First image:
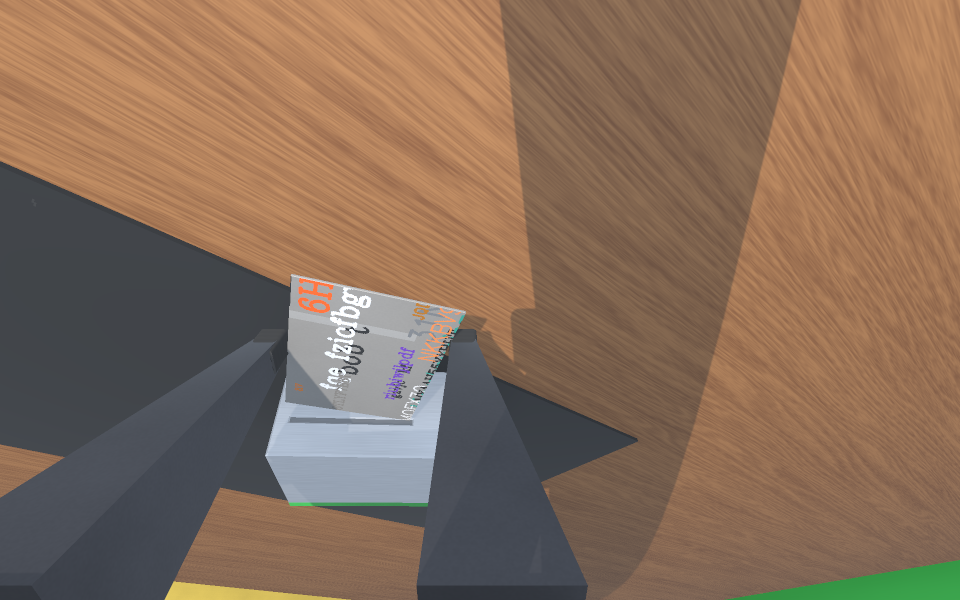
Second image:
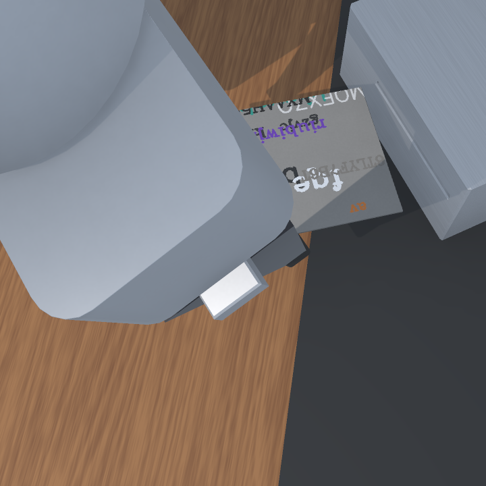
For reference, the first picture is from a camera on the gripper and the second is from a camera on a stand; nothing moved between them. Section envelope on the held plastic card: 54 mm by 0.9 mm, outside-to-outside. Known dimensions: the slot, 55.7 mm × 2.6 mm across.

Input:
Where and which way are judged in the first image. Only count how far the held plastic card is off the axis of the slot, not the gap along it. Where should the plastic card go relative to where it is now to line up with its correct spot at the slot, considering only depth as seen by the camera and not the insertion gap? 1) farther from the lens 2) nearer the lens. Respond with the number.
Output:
1

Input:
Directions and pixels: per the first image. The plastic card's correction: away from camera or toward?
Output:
Away from the camera.

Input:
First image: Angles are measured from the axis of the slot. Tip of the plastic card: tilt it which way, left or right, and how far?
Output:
10° to the right
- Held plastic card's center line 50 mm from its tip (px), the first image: [365, 353]
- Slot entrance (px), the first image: [352, 420]
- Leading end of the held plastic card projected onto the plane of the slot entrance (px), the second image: [411, 134]
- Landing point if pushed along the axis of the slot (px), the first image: [351, 424]

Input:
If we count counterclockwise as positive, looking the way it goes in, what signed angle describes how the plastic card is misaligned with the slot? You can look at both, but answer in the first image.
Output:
-2°

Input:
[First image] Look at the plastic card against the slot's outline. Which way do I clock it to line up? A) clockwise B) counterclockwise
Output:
B
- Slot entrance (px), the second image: [410, 137]
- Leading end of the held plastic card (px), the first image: [349, 411]
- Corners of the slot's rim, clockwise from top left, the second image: [376, 80], [448, 194], [447, 197], [375, 83]
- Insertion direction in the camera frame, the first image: [-0.13, 0.65, 0.75]
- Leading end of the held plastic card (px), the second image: [381, 147]

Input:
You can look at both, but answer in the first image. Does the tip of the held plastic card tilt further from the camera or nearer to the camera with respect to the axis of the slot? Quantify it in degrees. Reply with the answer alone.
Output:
Further, 6°
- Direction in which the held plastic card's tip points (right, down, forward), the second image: [0.97, -0.20, 0.10]
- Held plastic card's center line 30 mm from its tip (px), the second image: [305, 162]
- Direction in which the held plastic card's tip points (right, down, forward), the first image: [-0.32, 0.59, 0.74]

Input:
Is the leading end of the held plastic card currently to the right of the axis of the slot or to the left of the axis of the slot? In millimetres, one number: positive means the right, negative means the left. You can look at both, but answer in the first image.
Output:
-0.5
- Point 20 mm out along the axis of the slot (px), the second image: [364, 156]
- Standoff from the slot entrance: 13.0 mm
